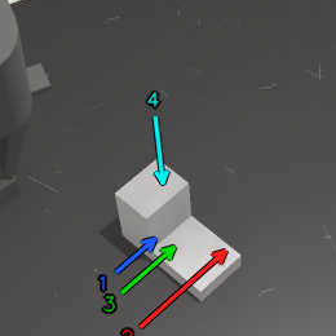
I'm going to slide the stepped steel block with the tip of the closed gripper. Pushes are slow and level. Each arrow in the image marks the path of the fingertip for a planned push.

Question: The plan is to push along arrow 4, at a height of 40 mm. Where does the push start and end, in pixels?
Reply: From [155, 117] to [162, 182]

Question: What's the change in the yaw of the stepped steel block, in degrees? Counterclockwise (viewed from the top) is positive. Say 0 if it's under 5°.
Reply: 0
